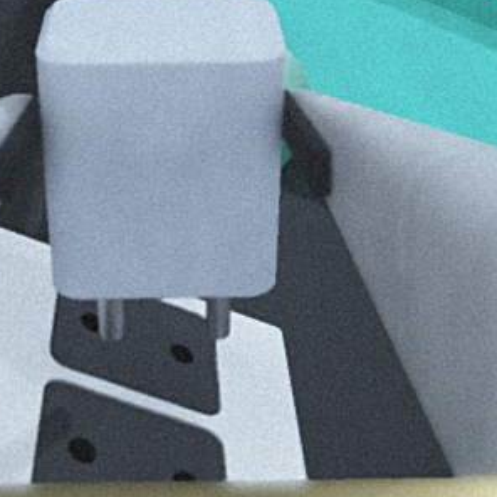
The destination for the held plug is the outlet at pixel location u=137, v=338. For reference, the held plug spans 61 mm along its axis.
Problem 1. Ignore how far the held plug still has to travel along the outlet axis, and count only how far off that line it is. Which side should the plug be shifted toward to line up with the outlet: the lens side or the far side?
the far side
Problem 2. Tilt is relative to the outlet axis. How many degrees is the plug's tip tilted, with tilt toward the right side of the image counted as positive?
24°
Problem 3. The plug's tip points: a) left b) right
b
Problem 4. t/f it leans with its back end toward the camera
true
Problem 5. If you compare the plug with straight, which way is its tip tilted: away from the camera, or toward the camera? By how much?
Away from the camera, 9 degrees
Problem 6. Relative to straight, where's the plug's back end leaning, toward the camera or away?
It's leaning toward the camera.
